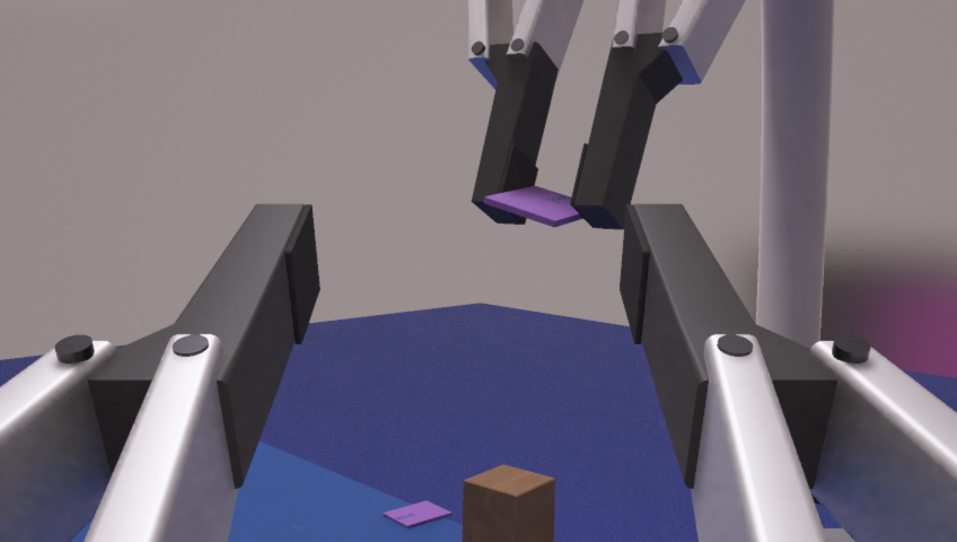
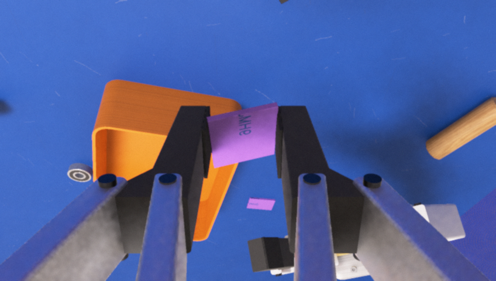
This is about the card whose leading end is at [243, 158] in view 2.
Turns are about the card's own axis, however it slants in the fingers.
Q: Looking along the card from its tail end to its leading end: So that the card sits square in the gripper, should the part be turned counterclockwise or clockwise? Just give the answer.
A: clockwise
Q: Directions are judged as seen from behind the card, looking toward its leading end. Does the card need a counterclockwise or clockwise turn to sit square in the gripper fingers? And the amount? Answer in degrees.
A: clockwise, 15 deg
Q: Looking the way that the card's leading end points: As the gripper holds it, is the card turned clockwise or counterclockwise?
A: counterclockwise
